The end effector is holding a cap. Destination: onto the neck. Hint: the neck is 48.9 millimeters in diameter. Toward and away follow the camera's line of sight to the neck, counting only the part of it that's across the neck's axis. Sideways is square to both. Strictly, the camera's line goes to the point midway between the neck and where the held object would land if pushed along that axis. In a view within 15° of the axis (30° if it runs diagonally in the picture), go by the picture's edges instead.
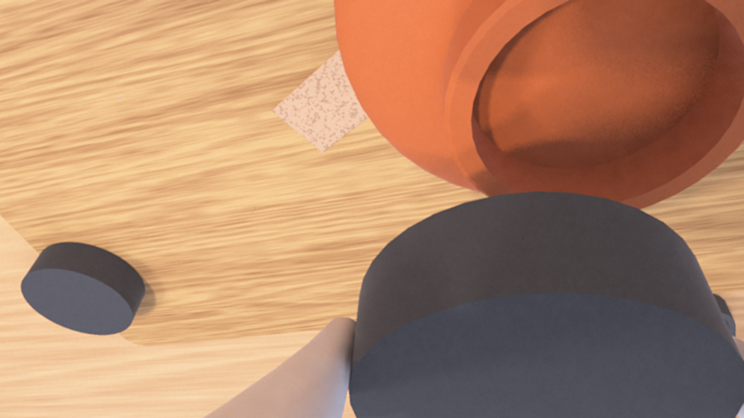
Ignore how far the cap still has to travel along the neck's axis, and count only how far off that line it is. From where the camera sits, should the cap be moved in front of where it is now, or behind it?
in front
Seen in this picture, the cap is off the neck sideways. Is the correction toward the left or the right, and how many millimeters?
Toward the right, 18.9 mm
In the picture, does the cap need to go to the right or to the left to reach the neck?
It needs to go to the right.
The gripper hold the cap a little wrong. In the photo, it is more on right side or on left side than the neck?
Left side
